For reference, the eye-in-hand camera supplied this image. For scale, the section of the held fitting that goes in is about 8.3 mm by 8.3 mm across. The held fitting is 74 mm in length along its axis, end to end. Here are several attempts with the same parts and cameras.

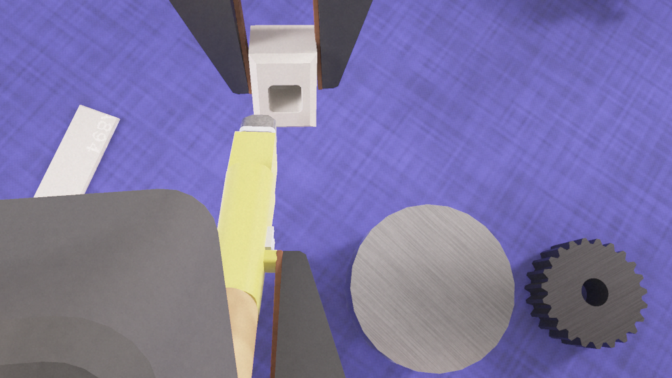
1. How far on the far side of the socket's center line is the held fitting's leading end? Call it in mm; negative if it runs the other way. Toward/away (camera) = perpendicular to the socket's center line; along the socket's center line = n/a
0.6
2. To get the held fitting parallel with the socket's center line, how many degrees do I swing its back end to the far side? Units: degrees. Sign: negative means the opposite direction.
0
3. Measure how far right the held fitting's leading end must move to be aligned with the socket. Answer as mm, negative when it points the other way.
6.2
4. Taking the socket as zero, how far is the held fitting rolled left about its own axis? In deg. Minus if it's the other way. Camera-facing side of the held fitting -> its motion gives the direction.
0
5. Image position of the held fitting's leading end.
[260, 122]
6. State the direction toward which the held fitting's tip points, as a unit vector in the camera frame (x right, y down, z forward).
[-0.01, -0.70, 0.71]

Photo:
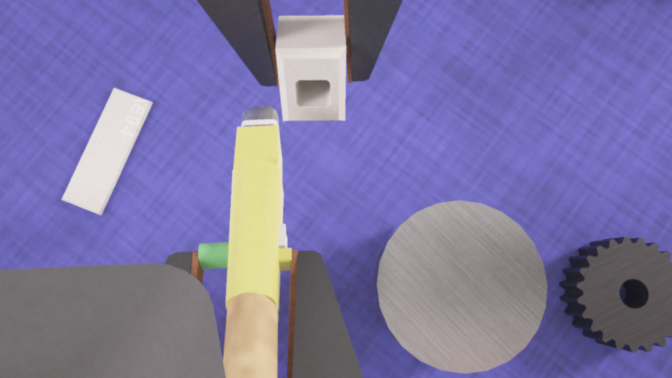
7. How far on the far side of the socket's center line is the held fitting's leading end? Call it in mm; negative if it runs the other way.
1.6
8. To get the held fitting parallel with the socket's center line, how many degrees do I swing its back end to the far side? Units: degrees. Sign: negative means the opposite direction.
1
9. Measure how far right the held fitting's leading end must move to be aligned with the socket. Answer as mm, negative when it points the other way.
12.6
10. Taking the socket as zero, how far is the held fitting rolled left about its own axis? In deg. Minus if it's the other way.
0
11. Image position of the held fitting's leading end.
[261, 113]
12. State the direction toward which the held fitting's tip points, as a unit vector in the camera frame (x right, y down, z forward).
[-0.06, -0.75, 0.66]
